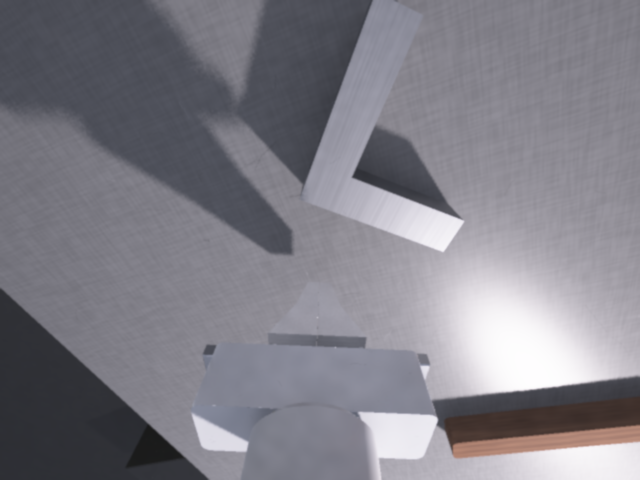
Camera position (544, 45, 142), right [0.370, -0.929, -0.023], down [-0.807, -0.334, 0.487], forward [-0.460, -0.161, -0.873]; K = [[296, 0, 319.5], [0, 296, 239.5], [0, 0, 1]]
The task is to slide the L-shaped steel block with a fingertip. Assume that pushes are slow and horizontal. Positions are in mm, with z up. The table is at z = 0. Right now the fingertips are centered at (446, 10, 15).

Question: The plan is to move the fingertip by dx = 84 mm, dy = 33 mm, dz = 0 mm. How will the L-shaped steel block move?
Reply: It slides, and turns clockwise by about 40° (seen from above).
